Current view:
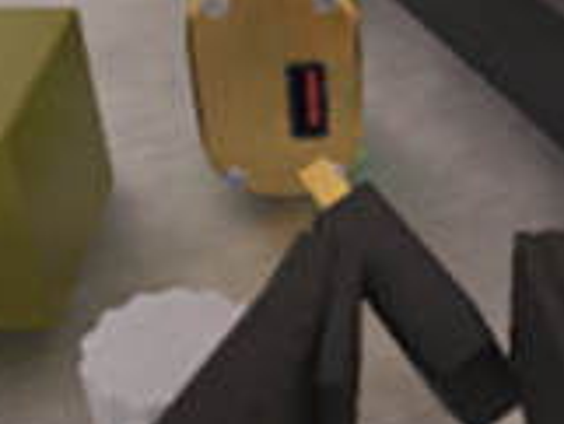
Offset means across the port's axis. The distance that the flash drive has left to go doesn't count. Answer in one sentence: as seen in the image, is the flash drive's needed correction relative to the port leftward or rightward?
Its needed correction is leftward.
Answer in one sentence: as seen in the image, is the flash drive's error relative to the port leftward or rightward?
Its error is rightward.
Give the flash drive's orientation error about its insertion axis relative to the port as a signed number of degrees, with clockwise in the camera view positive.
-27°
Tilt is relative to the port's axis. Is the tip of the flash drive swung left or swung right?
It's swung left.
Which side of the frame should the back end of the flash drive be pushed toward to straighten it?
Left
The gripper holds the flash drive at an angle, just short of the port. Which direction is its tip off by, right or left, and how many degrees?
Left, 20 degrees
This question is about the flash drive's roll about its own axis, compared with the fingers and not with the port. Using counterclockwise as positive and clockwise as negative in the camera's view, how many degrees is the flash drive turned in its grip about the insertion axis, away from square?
+27°
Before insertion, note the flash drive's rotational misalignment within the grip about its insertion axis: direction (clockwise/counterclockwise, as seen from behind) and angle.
Counterclockwise, 27°
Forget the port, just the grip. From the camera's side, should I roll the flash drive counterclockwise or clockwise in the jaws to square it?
clockwise
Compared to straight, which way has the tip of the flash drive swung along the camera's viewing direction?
Away from the camera
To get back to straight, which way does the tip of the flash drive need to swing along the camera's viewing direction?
Toward the camera
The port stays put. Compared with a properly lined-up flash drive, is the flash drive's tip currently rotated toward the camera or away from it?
The tip is rotated 3° away from the camera.
